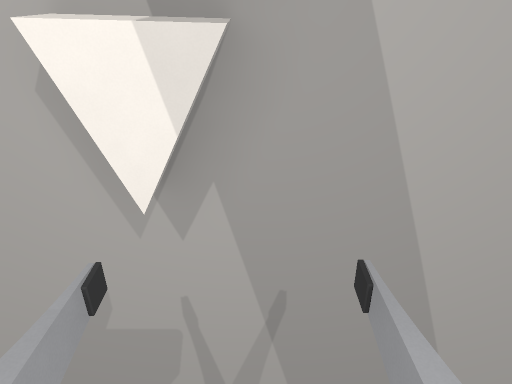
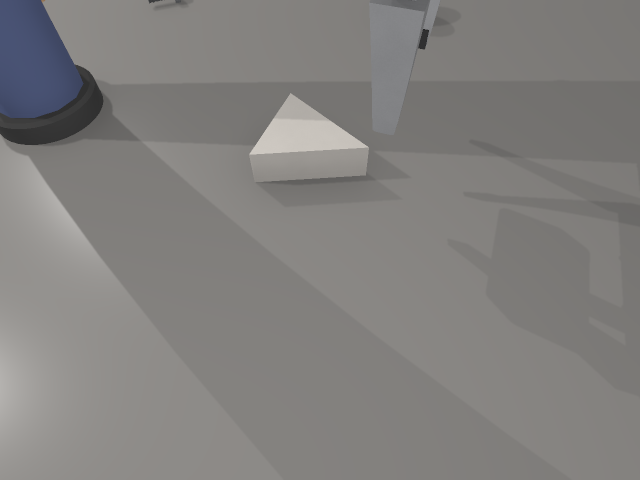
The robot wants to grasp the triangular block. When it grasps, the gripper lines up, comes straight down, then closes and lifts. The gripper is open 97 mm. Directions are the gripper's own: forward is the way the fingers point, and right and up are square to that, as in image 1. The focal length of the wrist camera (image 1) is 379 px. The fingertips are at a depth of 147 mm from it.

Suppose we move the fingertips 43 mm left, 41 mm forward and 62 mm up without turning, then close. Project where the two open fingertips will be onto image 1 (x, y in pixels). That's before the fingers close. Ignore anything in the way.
(7, 91) and (244, 88)

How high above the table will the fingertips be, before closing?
15 mm

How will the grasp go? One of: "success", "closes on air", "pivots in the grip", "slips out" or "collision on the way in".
success

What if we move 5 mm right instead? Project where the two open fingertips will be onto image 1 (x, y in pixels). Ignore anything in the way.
(118, 275) and (368, 272)

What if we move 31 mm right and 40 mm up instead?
(173, 180) and (460, 177)
